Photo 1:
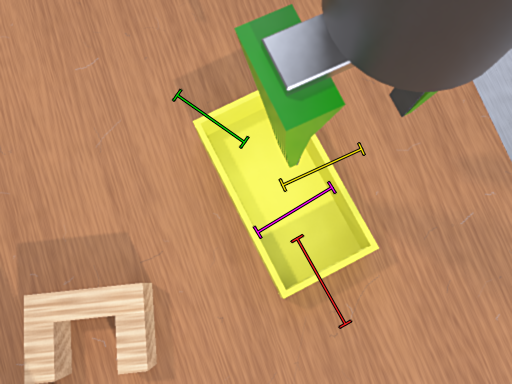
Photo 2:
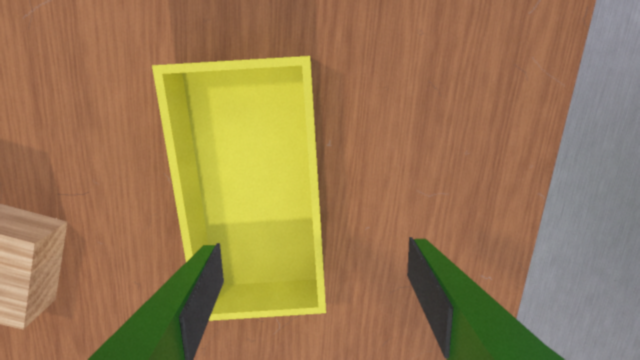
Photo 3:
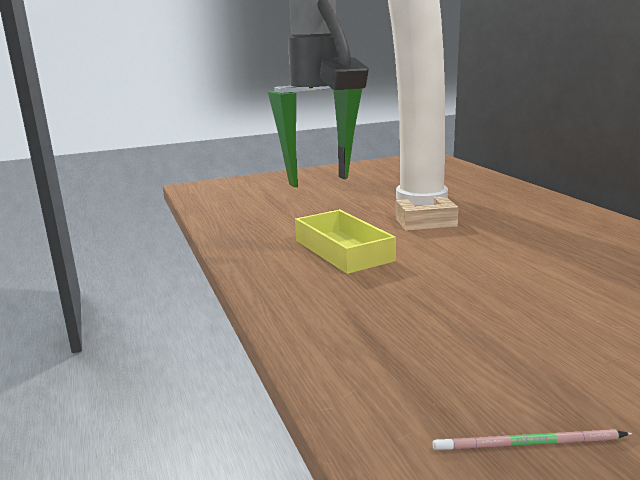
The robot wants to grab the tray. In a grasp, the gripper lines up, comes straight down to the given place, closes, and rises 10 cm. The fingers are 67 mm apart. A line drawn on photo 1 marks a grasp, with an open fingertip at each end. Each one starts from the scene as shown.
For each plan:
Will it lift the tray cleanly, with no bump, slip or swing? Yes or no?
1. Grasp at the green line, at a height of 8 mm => Yes
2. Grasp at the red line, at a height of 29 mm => Yes
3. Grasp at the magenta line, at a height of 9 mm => No
